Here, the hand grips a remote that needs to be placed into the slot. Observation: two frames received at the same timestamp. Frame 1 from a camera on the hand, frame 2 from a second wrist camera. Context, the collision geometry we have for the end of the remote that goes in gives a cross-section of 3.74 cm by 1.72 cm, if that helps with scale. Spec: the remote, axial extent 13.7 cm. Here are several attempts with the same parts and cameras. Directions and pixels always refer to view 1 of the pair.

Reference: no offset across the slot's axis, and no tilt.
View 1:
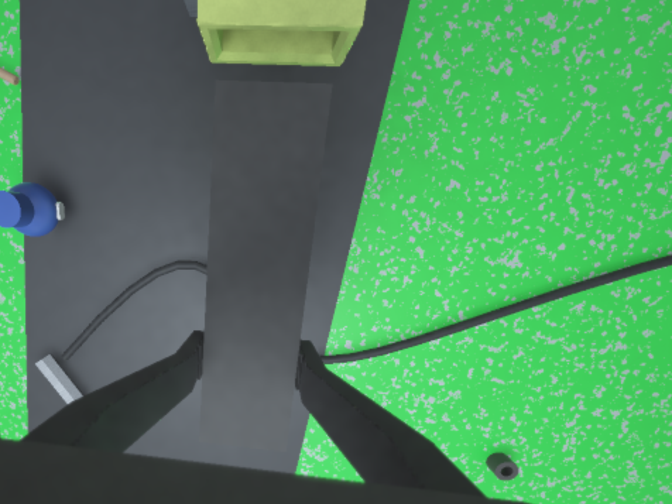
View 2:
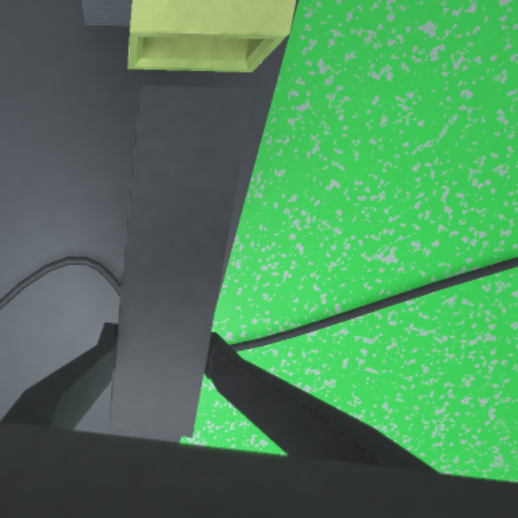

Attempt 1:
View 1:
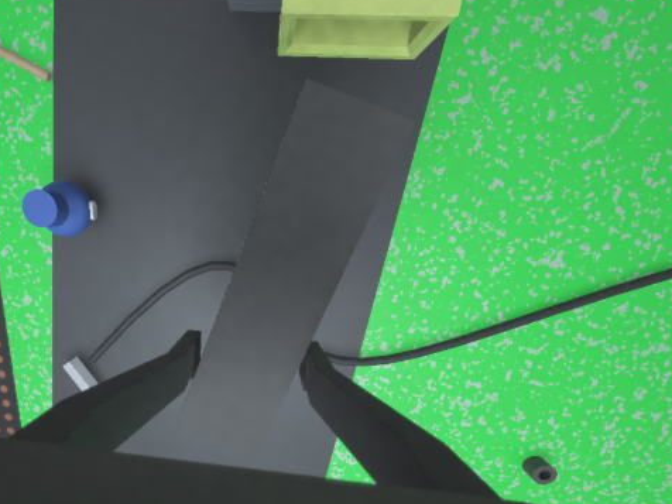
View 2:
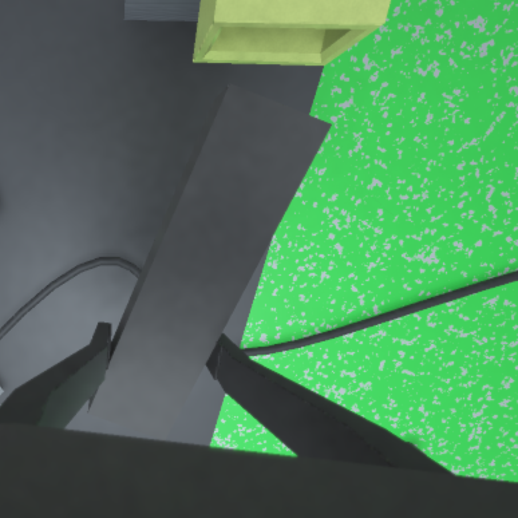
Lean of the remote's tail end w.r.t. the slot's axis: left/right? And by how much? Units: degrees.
16.3° left
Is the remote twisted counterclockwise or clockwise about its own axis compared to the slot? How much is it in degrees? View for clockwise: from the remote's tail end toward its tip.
1.6° clockwise
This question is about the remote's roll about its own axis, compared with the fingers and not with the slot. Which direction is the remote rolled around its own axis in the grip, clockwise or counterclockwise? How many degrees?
1.8° clockwise
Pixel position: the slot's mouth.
(355, 38)
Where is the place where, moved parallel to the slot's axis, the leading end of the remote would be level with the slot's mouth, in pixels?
(362, 42)

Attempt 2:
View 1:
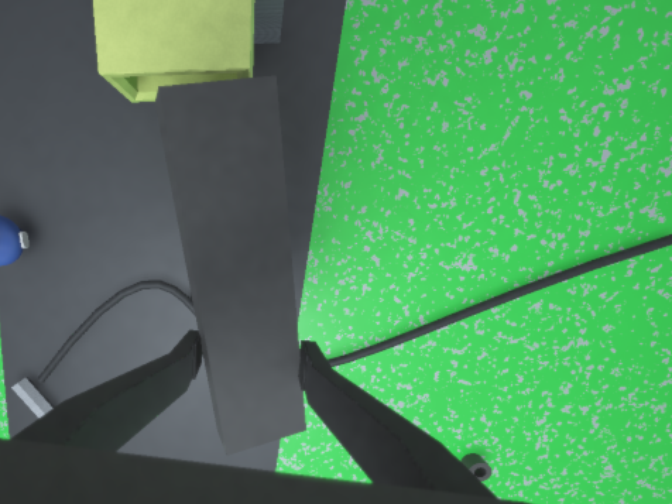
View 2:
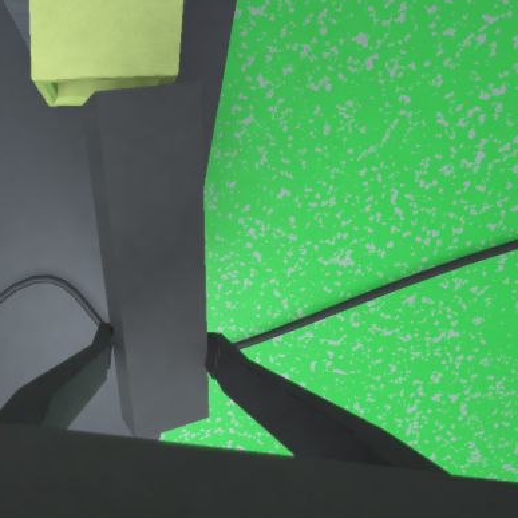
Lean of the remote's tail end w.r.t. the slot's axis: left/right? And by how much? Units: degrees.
9.1° right
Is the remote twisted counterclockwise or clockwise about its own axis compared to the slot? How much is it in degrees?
20.3° clockwise
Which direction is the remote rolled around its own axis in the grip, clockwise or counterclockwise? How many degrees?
21.0° clockwise
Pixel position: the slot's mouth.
(182, 87)
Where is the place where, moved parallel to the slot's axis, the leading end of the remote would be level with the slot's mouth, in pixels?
(213, 76)

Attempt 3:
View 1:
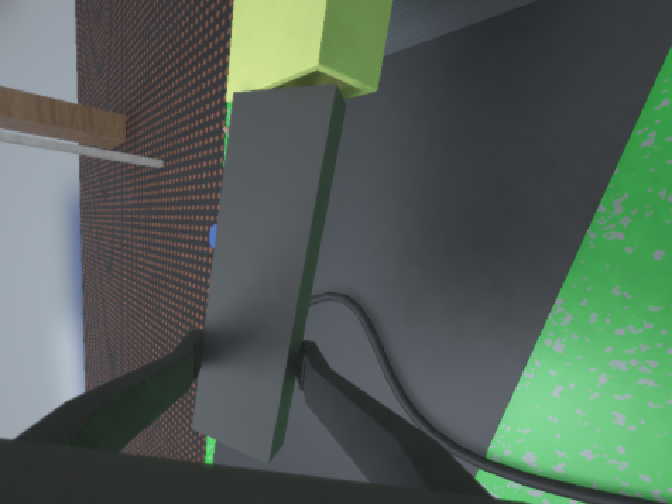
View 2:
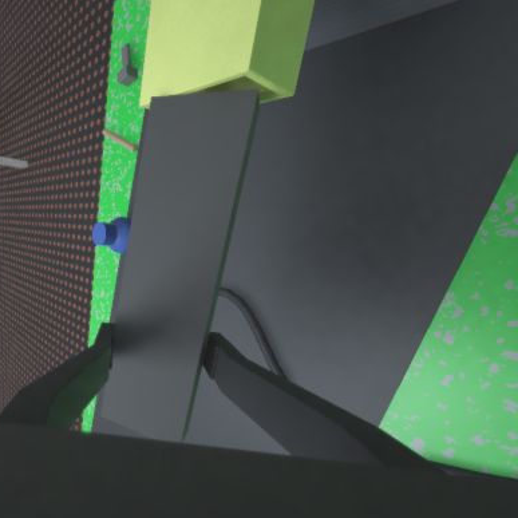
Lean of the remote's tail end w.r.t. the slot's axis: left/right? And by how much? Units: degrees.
2.3° left
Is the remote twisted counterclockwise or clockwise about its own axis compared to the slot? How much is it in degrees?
27.2° clockwise
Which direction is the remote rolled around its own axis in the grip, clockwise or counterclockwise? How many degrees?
24.2° counterclockwise
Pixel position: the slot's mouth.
(294, 97)
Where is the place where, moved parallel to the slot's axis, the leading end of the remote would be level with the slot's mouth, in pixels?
(289, 95)

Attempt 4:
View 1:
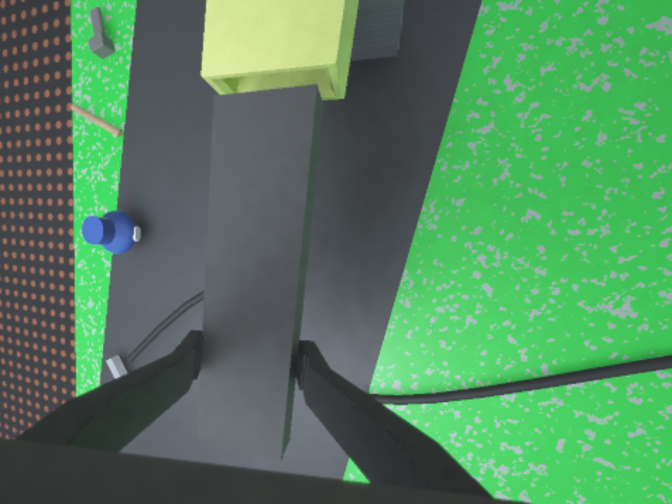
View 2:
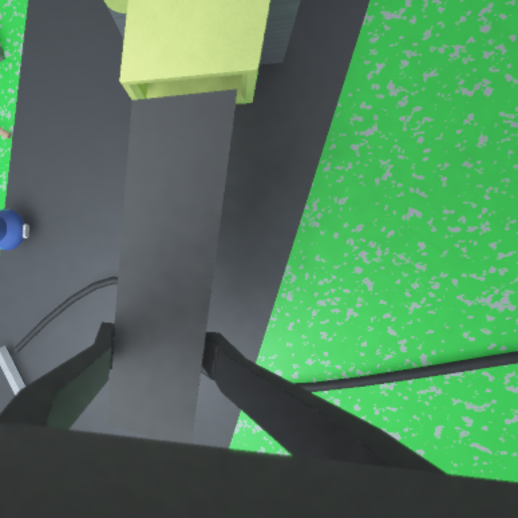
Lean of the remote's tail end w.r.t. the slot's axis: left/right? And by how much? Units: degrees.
2.1° right
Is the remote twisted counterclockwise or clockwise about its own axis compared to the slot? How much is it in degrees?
1.6° clockwise
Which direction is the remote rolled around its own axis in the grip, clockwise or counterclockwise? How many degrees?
16.9° counterclockwise
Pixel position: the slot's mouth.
(274, 88)
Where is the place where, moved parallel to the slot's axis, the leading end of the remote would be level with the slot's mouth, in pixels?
(271, 82)
